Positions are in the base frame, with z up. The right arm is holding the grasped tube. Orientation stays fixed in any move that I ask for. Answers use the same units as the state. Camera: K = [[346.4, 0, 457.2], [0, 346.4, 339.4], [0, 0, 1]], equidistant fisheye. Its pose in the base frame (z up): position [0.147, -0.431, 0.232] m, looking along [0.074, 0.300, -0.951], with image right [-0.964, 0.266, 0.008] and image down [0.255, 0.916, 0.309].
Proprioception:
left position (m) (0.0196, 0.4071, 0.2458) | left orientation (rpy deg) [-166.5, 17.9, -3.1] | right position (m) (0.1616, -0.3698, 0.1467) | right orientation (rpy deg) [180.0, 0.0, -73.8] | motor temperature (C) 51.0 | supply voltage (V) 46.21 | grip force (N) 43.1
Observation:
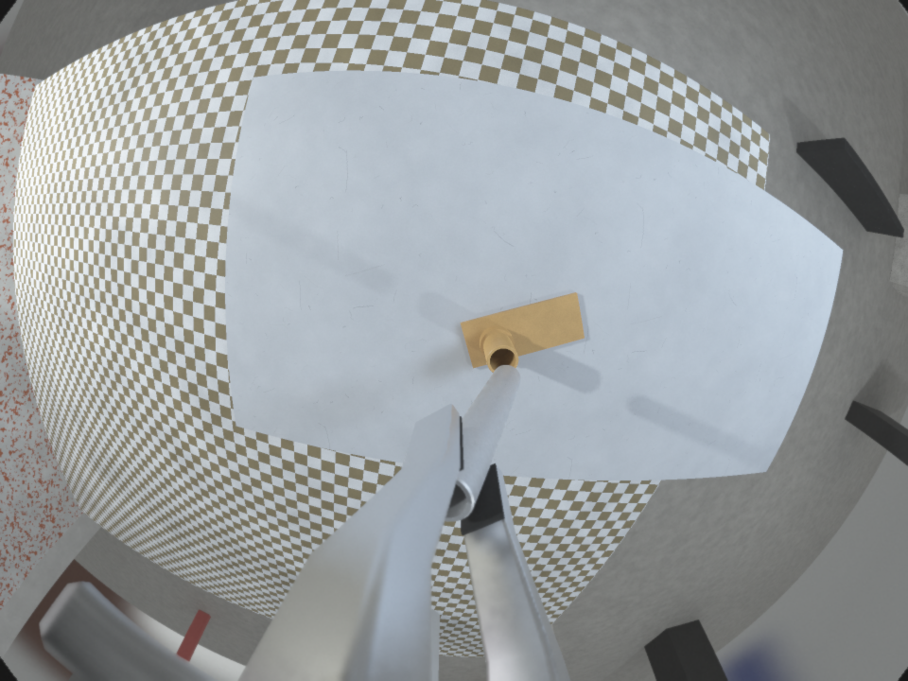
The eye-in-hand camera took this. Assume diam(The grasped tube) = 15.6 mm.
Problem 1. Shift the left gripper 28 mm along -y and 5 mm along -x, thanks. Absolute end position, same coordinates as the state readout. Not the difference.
(0.0146, 0.3791, 0.2458)
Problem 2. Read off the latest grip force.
43.1 N
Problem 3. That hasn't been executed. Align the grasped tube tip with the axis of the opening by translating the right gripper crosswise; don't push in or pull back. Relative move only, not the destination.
(-0.0014, -0.0007, 0.0000)
